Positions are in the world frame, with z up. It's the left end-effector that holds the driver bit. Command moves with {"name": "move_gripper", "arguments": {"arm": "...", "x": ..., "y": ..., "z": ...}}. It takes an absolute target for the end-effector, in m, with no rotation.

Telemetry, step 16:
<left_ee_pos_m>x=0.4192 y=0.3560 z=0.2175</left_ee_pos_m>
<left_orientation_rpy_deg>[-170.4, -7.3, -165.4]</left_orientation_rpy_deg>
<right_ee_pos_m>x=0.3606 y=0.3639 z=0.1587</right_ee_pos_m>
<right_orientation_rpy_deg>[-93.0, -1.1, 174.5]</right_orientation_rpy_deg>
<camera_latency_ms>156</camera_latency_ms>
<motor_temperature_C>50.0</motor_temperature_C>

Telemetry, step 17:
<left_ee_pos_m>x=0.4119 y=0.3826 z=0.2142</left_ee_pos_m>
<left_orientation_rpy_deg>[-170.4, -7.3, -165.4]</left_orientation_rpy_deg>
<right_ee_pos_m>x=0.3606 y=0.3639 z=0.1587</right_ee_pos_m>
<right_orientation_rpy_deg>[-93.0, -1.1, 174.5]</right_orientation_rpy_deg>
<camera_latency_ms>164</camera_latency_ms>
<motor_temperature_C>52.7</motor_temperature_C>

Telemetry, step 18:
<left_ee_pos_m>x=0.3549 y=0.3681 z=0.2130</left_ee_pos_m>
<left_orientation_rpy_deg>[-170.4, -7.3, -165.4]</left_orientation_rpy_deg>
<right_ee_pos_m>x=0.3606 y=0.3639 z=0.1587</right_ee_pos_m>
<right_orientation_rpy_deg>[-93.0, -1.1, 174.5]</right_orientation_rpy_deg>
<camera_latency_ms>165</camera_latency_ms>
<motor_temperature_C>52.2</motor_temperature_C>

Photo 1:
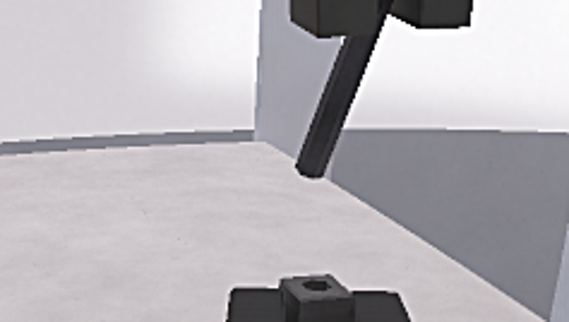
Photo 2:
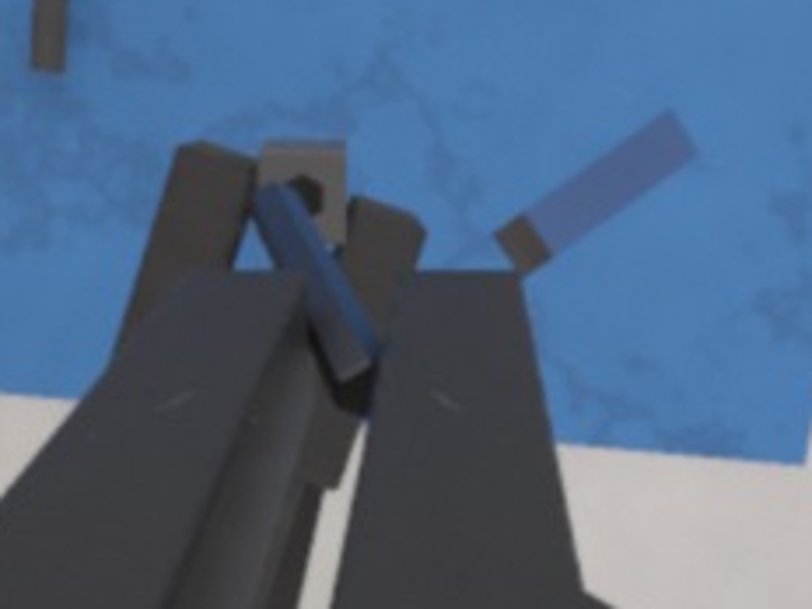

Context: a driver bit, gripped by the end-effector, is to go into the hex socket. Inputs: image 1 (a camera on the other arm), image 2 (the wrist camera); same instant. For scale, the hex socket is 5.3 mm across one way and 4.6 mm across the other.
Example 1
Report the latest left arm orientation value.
[-170.4, -7.3, -165.4]
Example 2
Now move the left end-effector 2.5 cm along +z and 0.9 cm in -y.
{"name": "move_gripper", "arguments": {"arm": "left", "x": 0.3549, "y": 0.3591, "z": 0.2380}}
